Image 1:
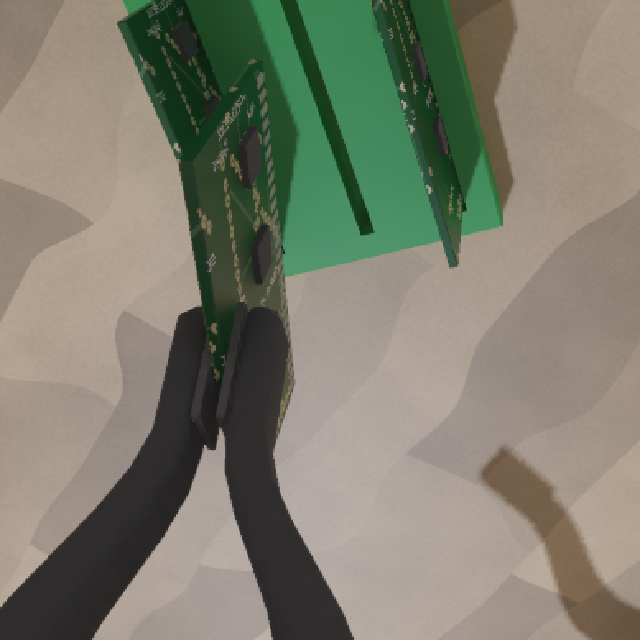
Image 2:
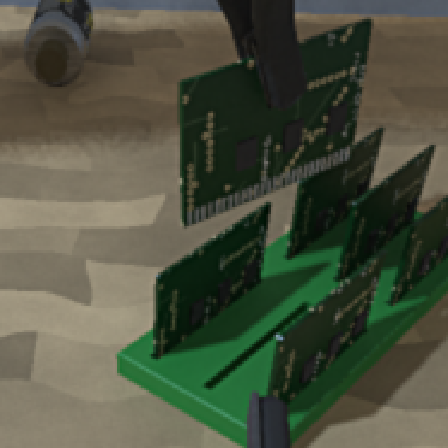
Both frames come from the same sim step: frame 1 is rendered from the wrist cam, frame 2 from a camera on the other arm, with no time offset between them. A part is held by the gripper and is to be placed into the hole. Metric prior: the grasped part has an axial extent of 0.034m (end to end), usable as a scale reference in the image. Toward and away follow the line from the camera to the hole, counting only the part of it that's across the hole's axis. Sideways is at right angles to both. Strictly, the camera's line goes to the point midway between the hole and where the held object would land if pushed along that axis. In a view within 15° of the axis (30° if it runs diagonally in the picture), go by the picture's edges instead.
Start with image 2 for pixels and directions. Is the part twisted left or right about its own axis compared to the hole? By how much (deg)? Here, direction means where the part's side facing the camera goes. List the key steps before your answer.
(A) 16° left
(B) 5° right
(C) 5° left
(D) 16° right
Across its leading end, its midline runs from (185, 226) to (347, 159)
Matched to the hole, that would run from (206, 238) to (325, 150)
So it's rolled about 16° left
=> A
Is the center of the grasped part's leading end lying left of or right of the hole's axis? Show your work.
Leading end at (269, 191), hole at (261, 342)
Gap along the axis ≈ 50.6 mm
Pushed straight in, it lands at (246, 349)
Its miss has a component of 13.3 px left
Scale that way ≈ 3.32 px/mm
Offset = 13.3 / 3.32 = 4.0 mm
=> left
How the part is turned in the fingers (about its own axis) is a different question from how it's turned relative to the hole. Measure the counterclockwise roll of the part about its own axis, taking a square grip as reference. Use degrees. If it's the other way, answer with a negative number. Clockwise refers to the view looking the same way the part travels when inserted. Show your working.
Across its leading end, its midline runs from (185, 226) to (347, 159)
Square in the fingers, that would run from (186, 227) to (345, 158)
So it's rolled about 1° clockwise
=> -1
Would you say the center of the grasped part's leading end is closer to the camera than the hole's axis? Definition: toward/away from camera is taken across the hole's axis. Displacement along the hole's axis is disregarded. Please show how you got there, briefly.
Image 2: leading end at (269, 191), hole at (261, 342)
Image 1: leading end at (275, 239), hole at (324, 105)
Let g be the gap along the axis, d the offset away from image 2's camera, and s the offset to the right in image 2
s ≈ -4.0 mm
In image 2 it looks 37.5 mm out along the axis: 0.79 g + 0.61 d + 0.01 s = 37.5
In image 1 it looks 3.1 mm across the axis (right is positive): -0.97 d + 0.24 s = 3.1
Solving: g = 50.8 mm, d = -4.2 mm
=> yes
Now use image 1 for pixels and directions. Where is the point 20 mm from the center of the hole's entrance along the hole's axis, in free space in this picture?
(306, 138)
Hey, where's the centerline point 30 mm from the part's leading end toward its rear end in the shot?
(226, 351)
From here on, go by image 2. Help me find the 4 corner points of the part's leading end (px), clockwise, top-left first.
(183, 224), (345, 158), (349, 160), (187, 227)
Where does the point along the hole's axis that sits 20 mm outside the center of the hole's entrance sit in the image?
(270, 286)
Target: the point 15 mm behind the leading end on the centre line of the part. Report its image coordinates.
(274, 133)
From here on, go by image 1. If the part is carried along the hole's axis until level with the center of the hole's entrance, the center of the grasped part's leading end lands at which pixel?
(326, 135)
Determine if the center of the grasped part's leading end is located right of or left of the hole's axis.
right
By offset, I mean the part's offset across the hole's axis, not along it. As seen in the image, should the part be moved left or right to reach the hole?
Left
